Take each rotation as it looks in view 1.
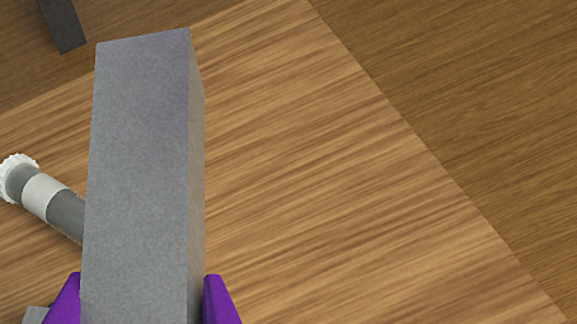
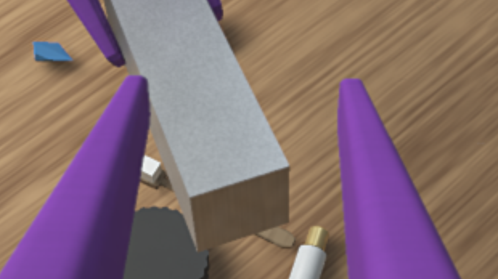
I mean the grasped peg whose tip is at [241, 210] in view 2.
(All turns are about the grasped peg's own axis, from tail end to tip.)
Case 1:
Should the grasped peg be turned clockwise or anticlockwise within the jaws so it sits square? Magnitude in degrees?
13° clockwise
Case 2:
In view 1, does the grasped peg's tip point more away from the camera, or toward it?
away
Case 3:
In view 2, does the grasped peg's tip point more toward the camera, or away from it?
toward
